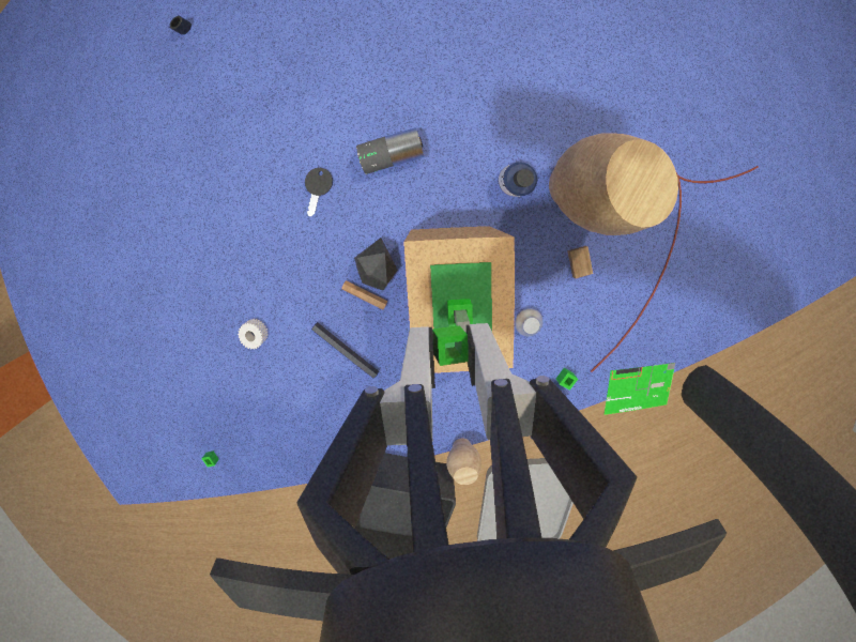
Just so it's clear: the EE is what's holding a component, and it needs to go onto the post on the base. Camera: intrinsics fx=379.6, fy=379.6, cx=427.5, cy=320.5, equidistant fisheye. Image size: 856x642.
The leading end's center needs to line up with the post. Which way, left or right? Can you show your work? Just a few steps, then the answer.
Leading end at (446, 340), post at (463, 327)
Gap along the axis ≈ 19.0 mm
Pushed straight on, it lands at (445, 327)
Its miss has a component of 18.4 px left
Scale that way ≈ 1.84 px/mm
Offset = 18.4 / 1.84 = 10.0 mm
So: Right
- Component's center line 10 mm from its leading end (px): (452, 348)
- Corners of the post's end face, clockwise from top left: (457, 322), (469, 321), (469, 332), (457, 333)
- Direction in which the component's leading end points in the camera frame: [-0.20, -0.31, 0.93]
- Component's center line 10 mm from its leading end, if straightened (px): (447, 348)
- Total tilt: 11 degrees
